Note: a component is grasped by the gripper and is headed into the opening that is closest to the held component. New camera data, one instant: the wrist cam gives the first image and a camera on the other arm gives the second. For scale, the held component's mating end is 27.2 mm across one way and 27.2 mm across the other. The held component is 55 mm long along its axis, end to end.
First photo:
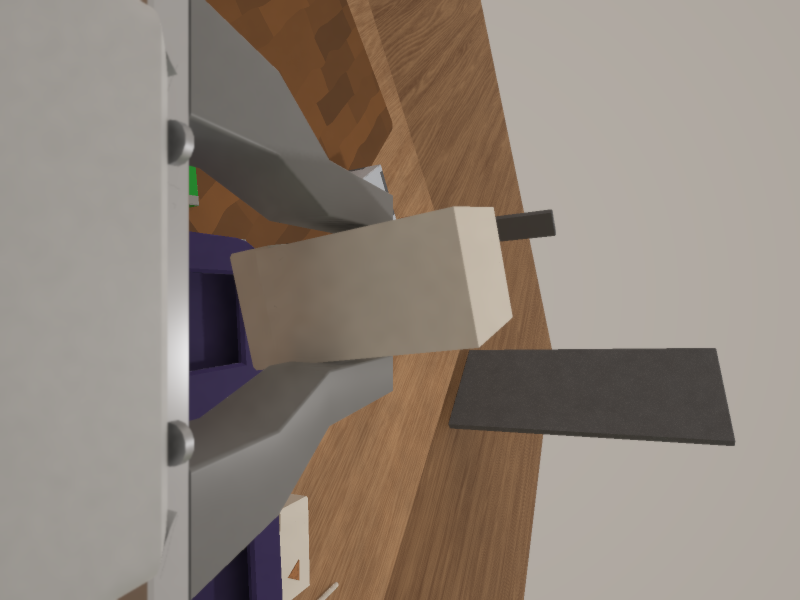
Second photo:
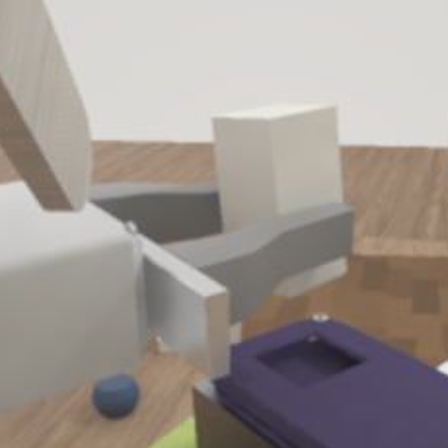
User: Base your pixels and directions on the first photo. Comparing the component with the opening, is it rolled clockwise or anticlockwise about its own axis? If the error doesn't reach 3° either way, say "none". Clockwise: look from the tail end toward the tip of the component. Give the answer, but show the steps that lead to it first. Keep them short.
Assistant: Across its tip, its midline runs from (266, 253) to (287, 353)
Matched to the opening, that would run from (271, 253) to (282, 354)
So it's rolled about 8° anticlockwise
So: Anticlockwise
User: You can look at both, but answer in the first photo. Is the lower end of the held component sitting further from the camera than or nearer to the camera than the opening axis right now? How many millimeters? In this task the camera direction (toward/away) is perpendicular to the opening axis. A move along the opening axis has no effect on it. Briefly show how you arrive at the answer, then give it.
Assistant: The first photo: tip at (276, 303), opening at (208, 320)
The second photo: tip at (288, 278), opening at (308, 357)
Let g be the gap along the axis, d the offset away from the first photo's camera, and s the offset downward in the first photo
s ≈ -3.5 mm
In the first photo it looks 16.4 mm out along the axis: 0.69 g + 0.72 d + 0.01 s = 16.4
In the second photo it looks -6.2 mm across the axis (right is positive): 0.78 d + 0.63 s = -6.2
Solving: g = 29.2 mm, d = -5.1 mm
So: Nearer, 5.1 mm
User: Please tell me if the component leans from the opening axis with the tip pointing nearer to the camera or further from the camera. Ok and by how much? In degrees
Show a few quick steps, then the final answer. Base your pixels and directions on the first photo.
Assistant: If it were straight, the component would be seen about 51° from end-on
It's seen about 51° from end-on
Its tail end leans 51 - 51 = 0°
So: 0°
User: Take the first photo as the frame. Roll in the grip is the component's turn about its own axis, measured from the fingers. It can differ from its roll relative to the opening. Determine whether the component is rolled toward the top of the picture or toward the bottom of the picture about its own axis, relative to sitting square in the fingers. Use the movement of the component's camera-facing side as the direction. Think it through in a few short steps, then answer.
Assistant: Across its tip, its midline runs from (266, 253) to (287, 353)
Square in the fingers, that would run from (271, 253) to (282, 354)
So it's rolled about 9° toward the bottom of the picture
So: Down
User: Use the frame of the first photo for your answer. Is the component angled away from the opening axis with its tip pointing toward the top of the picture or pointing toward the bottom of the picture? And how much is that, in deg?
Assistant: Down, 5°
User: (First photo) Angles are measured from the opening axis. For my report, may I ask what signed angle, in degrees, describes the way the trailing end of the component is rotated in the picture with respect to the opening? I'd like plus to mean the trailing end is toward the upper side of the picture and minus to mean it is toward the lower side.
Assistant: +5°
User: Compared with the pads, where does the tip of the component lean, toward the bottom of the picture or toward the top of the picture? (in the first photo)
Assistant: Down
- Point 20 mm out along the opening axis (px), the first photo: (262, 317)
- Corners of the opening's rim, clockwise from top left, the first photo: (165, 270), (240, 274), (244, 362), (170, 375)
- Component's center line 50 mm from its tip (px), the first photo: (464, 272)
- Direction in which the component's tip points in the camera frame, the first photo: [-0.89, 0.14, 0.44]
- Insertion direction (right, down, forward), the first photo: [-0.90, 0.06, 0.44]
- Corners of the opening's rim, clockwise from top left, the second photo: (252, 355), (314, 331), (366, 359), (302, 386)
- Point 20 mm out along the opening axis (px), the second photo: (307, 303)
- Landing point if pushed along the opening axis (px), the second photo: (290, 358)
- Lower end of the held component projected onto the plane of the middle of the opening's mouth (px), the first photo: (193, 308)
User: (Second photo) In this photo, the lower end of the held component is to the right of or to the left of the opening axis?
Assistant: Left
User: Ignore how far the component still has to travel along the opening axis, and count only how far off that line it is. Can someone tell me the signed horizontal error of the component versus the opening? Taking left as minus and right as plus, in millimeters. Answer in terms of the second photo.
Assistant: -6.2 mm
